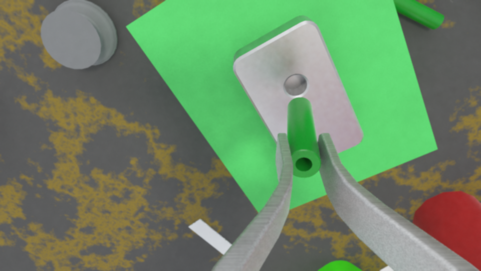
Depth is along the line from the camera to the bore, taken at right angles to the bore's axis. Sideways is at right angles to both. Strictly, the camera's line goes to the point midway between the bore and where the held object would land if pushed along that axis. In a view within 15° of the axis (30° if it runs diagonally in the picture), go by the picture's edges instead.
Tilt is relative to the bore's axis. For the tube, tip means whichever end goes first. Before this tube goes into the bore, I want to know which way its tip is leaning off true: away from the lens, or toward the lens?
Away from the lens
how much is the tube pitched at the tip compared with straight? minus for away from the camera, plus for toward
-5°
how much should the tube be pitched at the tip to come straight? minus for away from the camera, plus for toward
+5°
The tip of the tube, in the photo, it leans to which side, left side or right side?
right
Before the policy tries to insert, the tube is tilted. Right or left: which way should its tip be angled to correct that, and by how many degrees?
Left, 7 degrees
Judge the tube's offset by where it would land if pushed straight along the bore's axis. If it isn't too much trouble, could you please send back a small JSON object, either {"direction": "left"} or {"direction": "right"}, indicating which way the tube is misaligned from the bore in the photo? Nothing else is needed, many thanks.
{"direction": "left"}
